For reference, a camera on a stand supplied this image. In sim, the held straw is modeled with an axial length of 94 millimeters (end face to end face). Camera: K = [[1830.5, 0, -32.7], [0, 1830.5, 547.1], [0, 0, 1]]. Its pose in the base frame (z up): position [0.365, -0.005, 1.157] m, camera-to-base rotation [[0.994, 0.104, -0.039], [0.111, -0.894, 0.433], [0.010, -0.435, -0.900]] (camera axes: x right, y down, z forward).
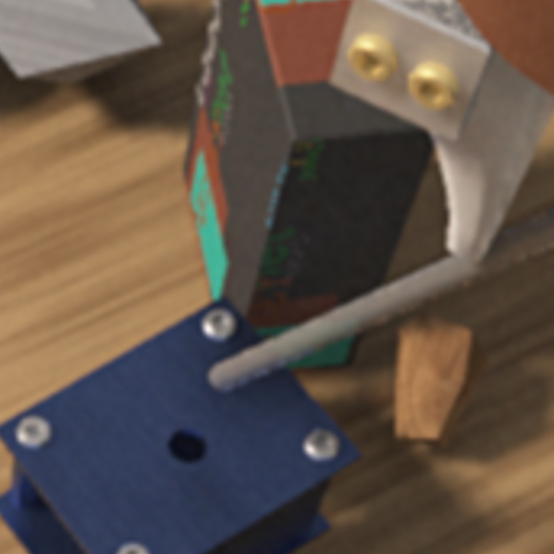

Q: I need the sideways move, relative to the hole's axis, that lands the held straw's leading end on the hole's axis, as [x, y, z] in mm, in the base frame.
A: [-3.5, -4.0, 0.0]
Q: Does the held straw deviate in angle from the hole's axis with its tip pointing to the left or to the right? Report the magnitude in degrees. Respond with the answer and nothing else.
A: 28° left
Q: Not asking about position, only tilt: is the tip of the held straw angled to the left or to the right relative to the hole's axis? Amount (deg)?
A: 28° left
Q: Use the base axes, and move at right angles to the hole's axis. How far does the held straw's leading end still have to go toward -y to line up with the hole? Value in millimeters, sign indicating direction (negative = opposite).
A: +4
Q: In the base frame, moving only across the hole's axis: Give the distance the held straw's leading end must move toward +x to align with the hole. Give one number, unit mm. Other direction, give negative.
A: -3
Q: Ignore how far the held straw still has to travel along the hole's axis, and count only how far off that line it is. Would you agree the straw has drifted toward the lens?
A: No
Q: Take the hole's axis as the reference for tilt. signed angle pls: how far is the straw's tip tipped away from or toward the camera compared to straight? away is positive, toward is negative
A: +7°
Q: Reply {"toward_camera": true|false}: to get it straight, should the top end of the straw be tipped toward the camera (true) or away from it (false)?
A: {"toward_camera": false}
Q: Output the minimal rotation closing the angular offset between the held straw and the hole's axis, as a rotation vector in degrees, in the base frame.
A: [-11, -27, 0]
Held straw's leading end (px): (220, 378)
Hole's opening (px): (187, 445)
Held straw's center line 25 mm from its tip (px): (303, 340)
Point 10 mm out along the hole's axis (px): (194, 419)
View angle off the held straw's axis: 37°
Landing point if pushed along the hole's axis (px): (207, 429)
